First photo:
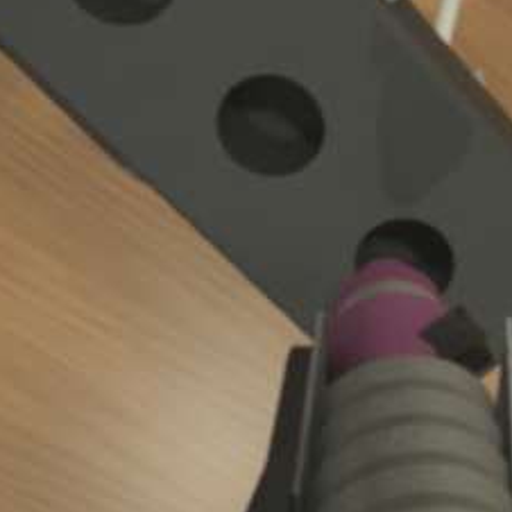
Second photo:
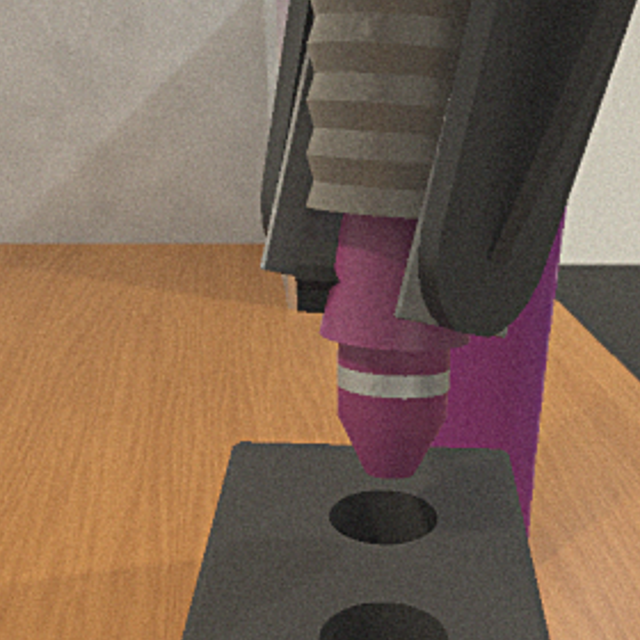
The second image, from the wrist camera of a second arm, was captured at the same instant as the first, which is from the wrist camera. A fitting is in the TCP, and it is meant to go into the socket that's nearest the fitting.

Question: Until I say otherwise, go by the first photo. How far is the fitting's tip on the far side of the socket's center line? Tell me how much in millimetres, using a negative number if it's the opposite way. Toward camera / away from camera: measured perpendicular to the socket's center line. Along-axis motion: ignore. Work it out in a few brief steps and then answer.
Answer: The first photo: tip at (384, 276), socket at (404, 264)
The second photo: tip at (389, 471), socket at (383, 516)
Let g be the gap along the axis, d the offset away from the first photo's camera, and s the offset to the right in the first photo
s ≈ -2.6 mm
In the first photo it looks 1.8 mm out along the axis: 0.42 g + 0.91 d + 0.02 s = 1.8
In the second photo it looks 5.5 mm out along the axis: 0.87 g + 0.35 d + 0.36 s = 5.5
Solving: g = 8.1 mm, d = -1.7 mm
Answer: -1.7

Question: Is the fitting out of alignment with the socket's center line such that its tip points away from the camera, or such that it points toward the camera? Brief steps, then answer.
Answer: If it were straight, the fitting would be seen about 25° from end-on
It's seen about 34° from end-on
Its back end leans 34 - 25 = 9° away from the camera, so its tip points toward the camera
Answer: Toward

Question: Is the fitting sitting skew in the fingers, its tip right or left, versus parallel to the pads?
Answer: Left

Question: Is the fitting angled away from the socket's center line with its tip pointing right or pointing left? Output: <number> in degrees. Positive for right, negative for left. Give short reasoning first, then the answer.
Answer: Tip at (384, 276)
30 mm back along its center line: (403, 430)
If it were straight, that would be at (370, 398)
The difference has a component of 35.1 px right
At about 9.4 px/mm, that's 35.1 / 9.4 = 3.7 mm
Its back end leans asin(3.7 / 30) = 7° that way, so its tip points left
Answer: -7
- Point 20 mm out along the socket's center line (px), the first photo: (399, 332)
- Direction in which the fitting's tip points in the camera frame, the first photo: [-0.18, -0.51, 0.84]
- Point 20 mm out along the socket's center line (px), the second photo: (387, 370)
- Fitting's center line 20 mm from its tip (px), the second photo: (396, 304)
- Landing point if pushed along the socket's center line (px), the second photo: (388, 528)
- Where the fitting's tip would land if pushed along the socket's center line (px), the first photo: (387, 252)

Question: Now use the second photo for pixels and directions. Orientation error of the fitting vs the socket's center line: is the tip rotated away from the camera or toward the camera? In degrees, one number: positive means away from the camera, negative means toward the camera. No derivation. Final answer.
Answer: -11
